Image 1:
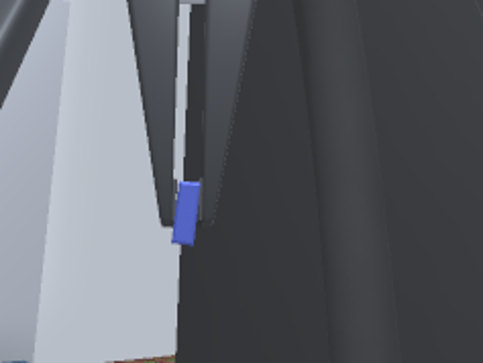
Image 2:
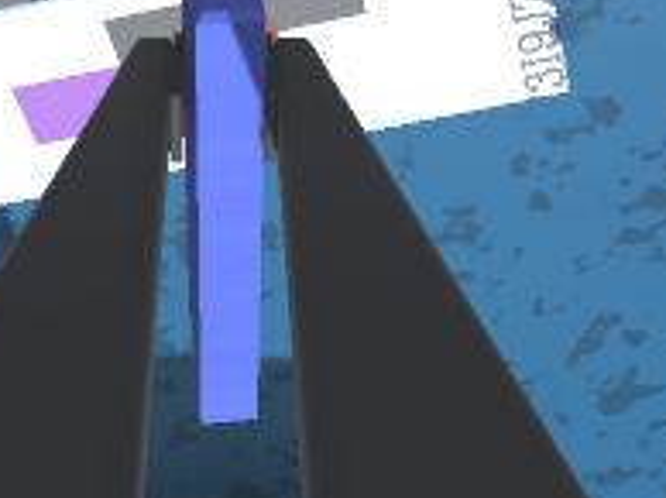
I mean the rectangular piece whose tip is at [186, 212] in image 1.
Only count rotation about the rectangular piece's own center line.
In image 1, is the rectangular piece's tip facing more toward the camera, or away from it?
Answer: toward
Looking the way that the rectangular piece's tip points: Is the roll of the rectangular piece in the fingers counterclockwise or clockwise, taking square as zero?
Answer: counterclockwise
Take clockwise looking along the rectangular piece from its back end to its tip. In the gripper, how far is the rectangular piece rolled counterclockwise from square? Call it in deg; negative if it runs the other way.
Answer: 6.3
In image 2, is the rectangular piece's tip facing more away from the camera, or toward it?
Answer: away
